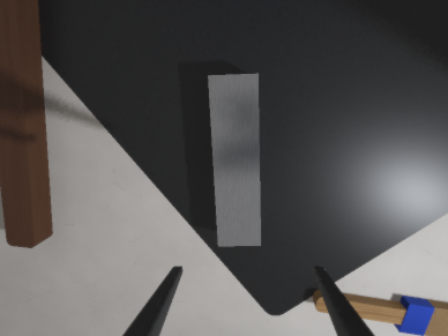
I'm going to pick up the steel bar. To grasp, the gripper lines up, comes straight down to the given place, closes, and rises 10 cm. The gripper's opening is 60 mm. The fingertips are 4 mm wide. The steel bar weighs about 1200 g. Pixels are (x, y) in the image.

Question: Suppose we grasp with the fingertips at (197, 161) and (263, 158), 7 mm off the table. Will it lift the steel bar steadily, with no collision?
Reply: Yes.
